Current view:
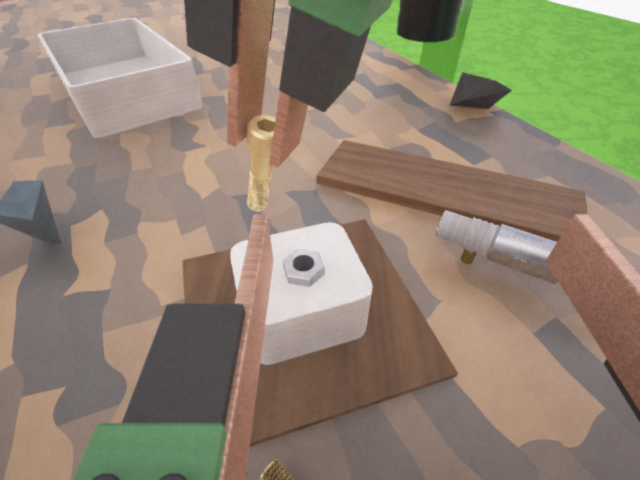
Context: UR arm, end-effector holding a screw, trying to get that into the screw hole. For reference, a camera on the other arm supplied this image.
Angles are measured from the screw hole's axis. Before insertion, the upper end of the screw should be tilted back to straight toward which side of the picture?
Left
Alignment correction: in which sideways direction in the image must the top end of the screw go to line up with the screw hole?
Left
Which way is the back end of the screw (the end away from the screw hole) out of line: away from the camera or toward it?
Toward it
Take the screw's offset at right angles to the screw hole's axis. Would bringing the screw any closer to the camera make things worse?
No
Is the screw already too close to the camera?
No
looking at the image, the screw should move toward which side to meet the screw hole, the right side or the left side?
the right side
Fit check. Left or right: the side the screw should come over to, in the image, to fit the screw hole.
Right
